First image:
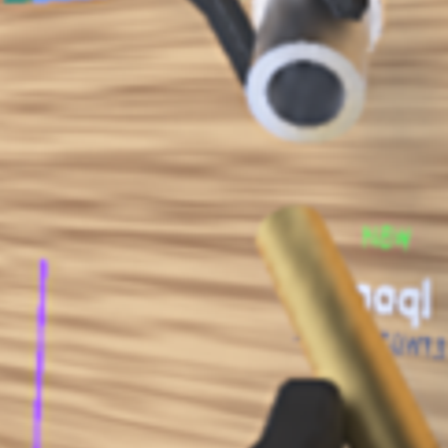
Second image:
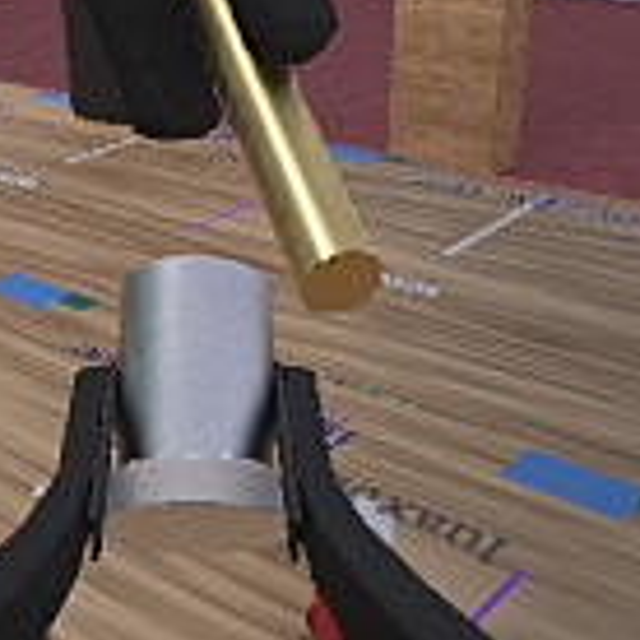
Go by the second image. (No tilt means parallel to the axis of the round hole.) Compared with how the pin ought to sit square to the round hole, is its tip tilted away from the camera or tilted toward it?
Toward it
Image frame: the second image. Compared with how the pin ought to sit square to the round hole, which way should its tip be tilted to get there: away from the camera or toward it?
Away from the camera
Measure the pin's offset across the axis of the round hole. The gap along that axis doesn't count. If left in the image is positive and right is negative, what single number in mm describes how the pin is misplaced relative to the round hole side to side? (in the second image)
-14.9 mm
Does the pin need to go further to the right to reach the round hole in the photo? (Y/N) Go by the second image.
N
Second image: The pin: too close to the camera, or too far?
Too far
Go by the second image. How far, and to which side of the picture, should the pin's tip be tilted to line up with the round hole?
14° to the left
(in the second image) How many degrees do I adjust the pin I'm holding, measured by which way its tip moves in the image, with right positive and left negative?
-14°
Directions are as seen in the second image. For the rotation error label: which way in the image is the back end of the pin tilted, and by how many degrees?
Left, 14°
